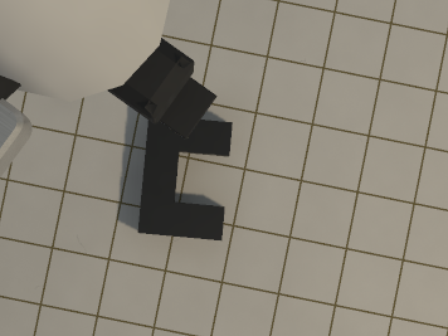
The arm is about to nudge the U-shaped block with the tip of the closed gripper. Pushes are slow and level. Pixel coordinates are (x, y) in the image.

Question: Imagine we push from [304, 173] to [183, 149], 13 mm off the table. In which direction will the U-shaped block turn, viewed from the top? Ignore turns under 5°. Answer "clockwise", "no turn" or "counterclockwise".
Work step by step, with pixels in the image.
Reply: In the image, it goes mostly left.
The center of mass is at [179, 177].
The push's line passes above the center of mass.
Pushing left, above the center of mass, turns it counterclockwise.
Answer: counterclockwise
